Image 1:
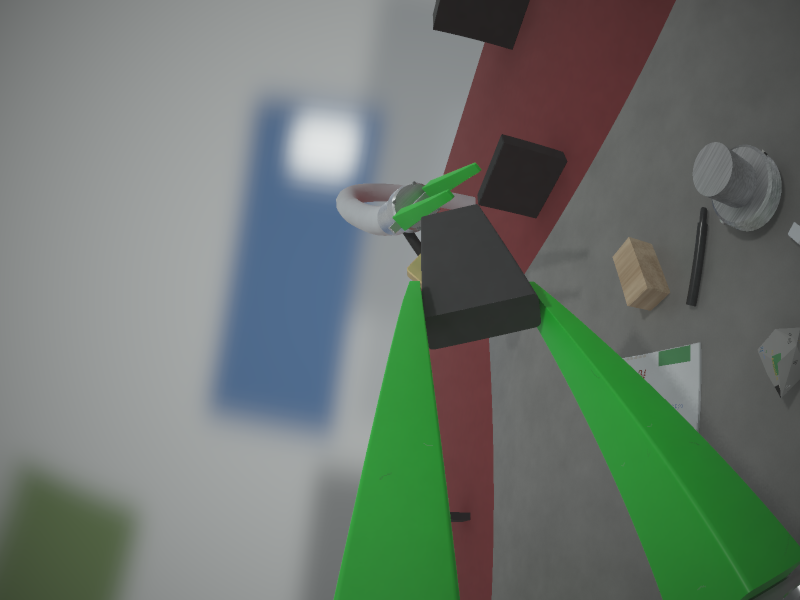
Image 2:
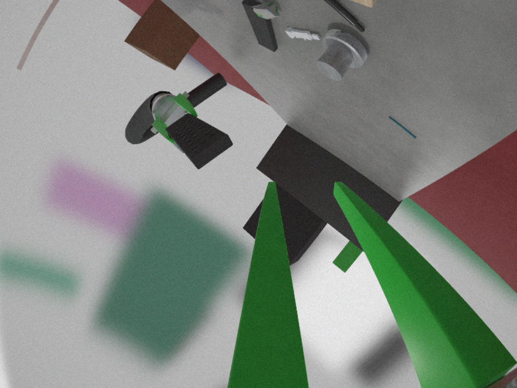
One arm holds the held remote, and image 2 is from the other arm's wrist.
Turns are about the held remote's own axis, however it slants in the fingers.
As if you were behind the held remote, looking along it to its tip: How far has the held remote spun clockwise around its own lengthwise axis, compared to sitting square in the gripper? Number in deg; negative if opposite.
-15
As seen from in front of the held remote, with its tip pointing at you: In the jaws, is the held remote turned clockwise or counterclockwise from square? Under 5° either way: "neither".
Clockwise
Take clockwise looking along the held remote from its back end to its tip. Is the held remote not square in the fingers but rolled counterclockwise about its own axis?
Yes
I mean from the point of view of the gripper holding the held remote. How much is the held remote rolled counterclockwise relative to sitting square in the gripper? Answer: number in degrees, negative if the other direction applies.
15
